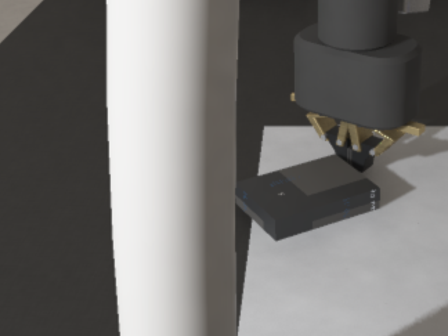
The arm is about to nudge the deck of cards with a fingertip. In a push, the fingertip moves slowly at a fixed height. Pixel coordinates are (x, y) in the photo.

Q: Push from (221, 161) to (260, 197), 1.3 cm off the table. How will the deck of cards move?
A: It slides, and turns counterclockwise by about 30° (seen from above).
